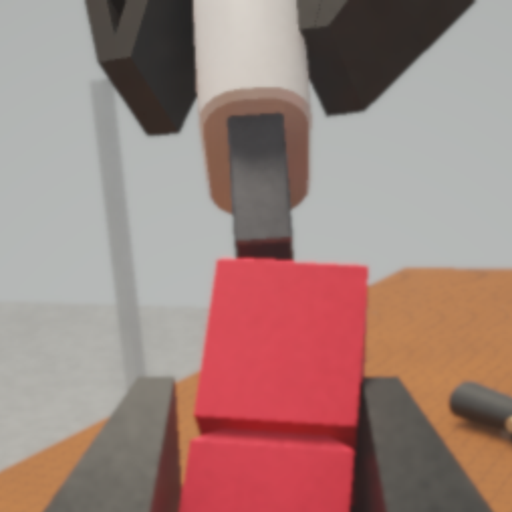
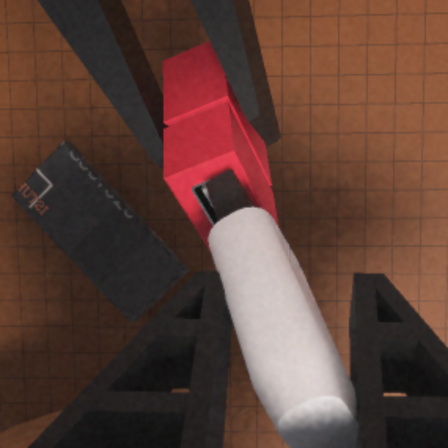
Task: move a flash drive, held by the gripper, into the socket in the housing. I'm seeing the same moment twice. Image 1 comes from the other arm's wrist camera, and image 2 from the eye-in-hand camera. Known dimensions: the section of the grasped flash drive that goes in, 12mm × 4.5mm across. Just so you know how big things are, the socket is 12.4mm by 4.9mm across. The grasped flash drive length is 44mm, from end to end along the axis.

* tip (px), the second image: (236, 204)
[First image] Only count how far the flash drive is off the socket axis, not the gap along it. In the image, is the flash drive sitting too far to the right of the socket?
No
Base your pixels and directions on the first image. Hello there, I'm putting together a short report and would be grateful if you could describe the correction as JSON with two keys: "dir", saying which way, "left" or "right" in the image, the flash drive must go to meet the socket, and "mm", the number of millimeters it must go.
{"dir": "right", "mm": 3}
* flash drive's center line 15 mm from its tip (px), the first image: (255, 133)
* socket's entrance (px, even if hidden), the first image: (298, 325)
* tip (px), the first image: (266, 285)
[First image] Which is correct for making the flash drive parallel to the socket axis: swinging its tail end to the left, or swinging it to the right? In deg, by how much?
10 degrees right
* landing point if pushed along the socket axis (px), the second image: (235, 195)
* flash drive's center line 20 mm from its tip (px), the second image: (269, 290)
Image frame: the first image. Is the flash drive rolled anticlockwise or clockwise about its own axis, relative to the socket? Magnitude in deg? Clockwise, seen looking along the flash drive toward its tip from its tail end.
3 degrees anticlockwise
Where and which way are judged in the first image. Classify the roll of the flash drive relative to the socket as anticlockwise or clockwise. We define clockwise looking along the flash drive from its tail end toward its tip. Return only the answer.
anticlockwise
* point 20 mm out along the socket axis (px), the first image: (319, 128)
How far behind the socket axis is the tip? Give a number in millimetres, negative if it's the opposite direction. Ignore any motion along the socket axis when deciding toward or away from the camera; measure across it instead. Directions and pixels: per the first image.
-2
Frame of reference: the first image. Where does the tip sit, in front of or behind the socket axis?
in front
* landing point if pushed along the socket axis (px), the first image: (263, 308)
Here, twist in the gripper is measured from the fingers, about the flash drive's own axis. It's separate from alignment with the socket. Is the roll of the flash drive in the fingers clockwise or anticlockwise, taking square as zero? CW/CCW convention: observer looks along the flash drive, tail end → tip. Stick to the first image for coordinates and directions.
anticlockwise
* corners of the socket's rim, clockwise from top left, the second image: (192, 188), (223, 176), (255, 235), (227, 245)
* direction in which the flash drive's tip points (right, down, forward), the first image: [0.06, 0.93, -0.35]
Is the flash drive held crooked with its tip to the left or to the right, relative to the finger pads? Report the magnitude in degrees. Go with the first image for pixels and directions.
16 degrees right
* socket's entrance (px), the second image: (225, 212)
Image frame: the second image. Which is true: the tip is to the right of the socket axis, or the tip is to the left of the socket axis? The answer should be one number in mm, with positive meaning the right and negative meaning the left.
2
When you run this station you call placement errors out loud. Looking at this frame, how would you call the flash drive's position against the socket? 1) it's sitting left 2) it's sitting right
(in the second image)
2
